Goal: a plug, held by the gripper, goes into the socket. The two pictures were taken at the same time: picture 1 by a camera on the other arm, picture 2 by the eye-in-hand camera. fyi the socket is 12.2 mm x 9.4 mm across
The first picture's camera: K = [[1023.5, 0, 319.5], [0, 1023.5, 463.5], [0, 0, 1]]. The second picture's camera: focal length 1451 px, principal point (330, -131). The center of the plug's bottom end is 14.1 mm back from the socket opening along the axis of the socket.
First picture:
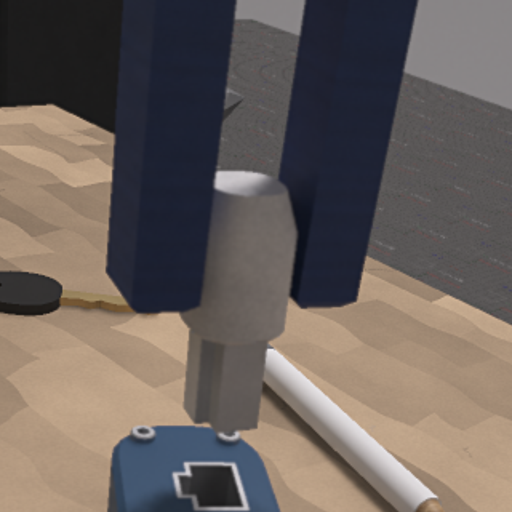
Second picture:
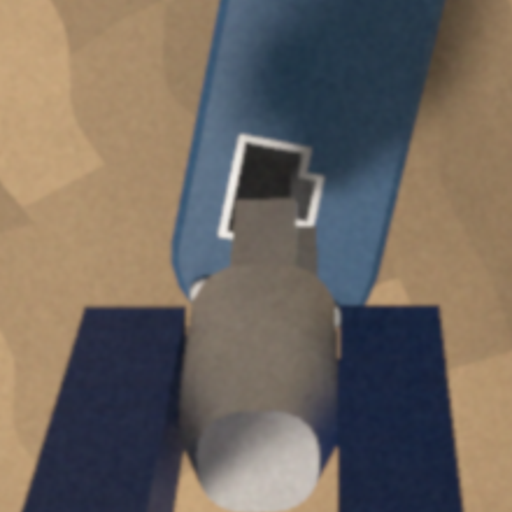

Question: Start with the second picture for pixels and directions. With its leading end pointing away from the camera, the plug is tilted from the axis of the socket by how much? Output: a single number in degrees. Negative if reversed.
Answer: -1
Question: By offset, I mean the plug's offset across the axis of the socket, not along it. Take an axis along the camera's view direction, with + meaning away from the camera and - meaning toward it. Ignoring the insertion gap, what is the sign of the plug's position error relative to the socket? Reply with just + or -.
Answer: -
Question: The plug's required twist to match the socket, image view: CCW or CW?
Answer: CW
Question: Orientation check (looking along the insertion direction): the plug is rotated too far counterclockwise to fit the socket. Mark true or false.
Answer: True
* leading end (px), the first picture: (222, 413)
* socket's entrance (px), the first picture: (215, 485)
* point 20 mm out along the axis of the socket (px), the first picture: (231, 376)
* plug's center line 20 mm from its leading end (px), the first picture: (235, 291)
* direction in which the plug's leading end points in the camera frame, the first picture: [-0.14, 0.84, 0.52]
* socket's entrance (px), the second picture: (264, 192)
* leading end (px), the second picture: (266, 245)
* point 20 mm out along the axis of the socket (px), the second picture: (255, 281)
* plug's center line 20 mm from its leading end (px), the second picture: (262, 353)
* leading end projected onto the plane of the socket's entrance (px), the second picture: (272, 185)
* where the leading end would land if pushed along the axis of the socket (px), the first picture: (211, 489)
